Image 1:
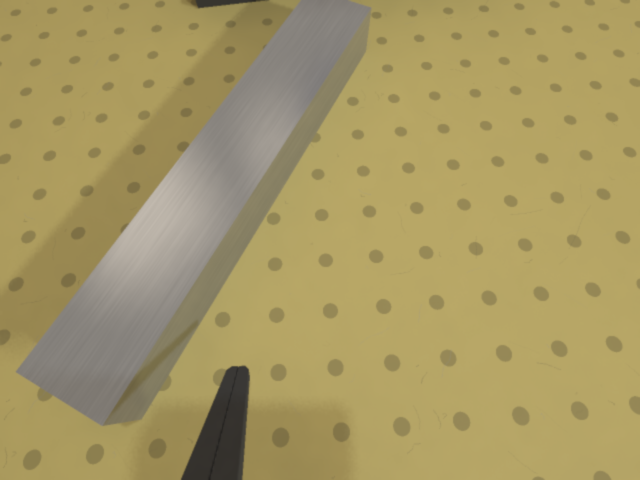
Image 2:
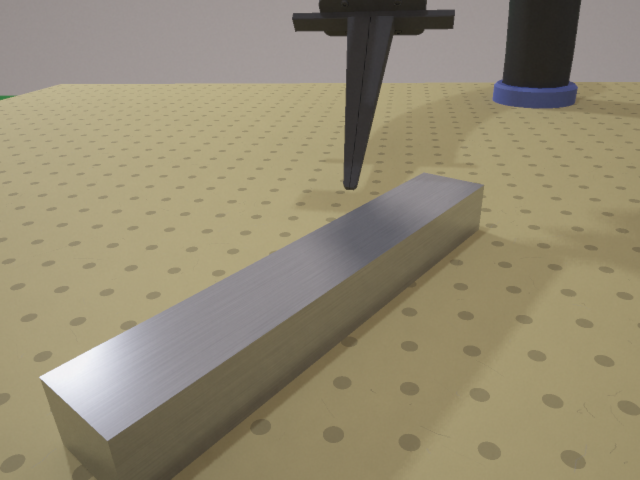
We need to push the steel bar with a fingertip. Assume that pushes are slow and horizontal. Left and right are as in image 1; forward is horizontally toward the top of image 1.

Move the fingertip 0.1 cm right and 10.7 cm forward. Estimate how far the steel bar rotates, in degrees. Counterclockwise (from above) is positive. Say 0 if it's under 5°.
0

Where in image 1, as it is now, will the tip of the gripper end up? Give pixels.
[262, 122]

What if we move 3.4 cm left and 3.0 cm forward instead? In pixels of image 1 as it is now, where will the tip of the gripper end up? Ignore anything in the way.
[155, 284]
